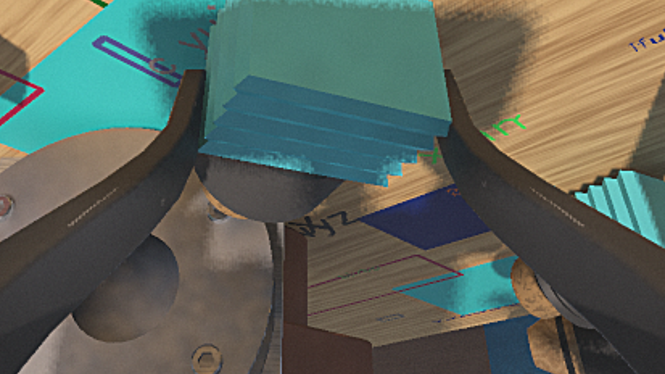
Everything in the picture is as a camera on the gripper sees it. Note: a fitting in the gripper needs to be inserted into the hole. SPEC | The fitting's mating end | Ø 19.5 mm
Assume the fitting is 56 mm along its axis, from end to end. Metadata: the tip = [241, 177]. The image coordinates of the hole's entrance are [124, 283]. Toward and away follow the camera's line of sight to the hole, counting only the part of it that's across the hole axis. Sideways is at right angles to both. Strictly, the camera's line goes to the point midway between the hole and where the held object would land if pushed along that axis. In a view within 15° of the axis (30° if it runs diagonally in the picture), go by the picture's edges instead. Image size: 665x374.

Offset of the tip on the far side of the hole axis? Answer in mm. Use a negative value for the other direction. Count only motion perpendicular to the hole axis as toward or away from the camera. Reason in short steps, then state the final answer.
Tip at [241, 177], hole at [124, 283]
Gap along the axis ≈ 3.7 mm
Pushed straight in, it lands at [242, 185]
Its miss has a component of 42.2 px farther from the camera
Scale that way ≈ 4.36 px/mm
Offset = 42.2 / 4.36 = 9.7 mm
So: 9.7

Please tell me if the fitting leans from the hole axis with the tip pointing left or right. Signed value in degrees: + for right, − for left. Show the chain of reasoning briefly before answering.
Tip at [241, 177]
50 mm back along its center line: [336, 53]
If it were straight, that would be at [216, 32]
The difference has a component of 101.7 px right
At about 6.13 px/mm, that's 101.7 / 6.13 = 16.6 mm
Its tail end leans asin(16.6 / 50) = 19° that way, so its tip points left
So: -19

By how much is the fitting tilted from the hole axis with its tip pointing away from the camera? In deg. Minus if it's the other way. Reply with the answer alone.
11
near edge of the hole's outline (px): [140, 336]
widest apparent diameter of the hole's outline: 121 px
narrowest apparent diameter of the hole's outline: 101 px
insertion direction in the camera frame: [0.00, 0.62, 0.79]
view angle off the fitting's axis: 29 deg
